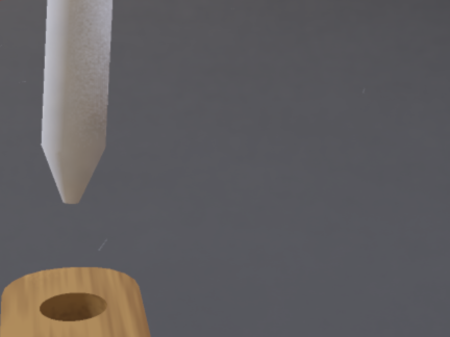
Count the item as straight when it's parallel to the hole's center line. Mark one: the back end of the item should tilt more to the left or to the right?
left
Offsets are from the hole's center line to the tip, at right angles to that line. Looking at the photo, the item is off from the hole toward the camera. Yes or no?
No
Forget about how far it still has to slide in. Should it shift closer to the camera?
Yes
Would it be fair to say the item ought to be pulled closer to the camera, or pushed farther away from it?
pulled
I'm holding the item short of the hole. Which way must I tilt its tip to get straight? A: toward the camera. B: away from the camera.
B
